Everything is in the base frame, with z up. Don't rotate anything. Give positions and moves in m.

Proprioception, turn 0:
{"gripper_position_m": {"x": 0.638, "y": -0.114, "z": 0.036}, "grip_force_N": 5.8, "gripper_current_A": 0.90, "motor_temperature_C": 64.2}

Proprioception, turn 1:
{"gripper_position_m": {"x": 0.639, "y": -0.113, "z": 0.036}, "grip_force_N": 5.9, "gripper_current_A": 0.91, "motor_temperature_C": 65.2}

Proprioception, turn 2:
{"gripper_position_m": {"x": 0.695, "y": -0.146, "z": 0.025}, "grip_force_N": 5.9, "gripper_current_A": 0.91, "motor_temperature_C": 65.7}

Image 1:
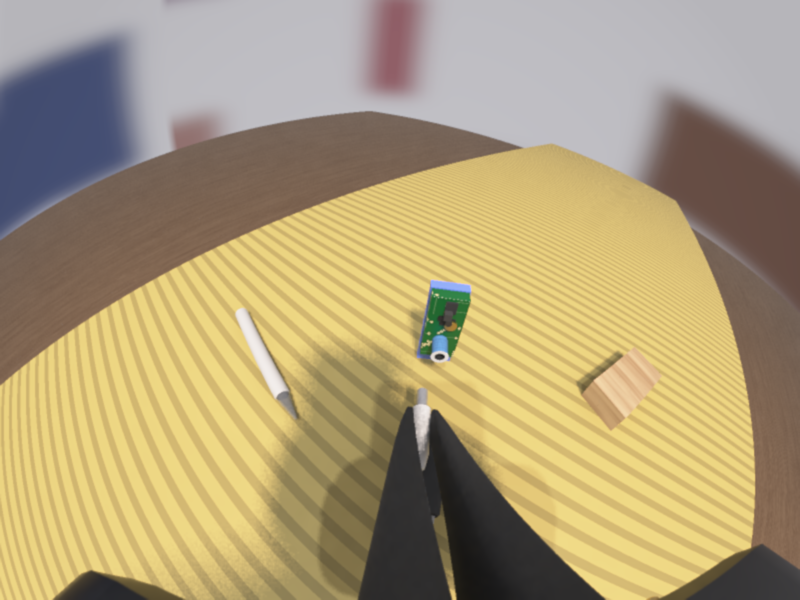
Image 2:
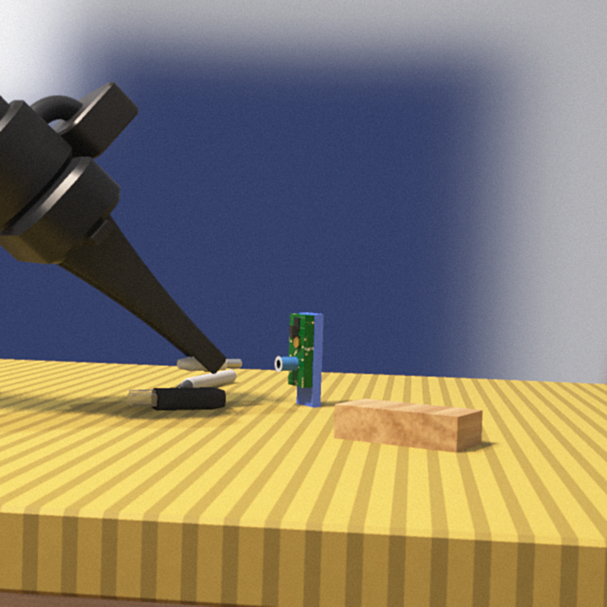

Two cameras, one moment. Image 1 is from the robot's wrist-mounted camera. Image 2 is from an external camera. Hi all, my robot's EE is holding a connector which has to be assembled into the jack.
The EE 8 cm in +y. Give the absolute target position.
{"x": 0.695, "y": -0.066, "z": 0.025}

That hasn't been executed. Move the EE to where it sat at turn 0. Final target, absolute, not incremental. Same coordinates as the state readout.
{"x": 0.638, "y": -0.114, "z": 0.036}
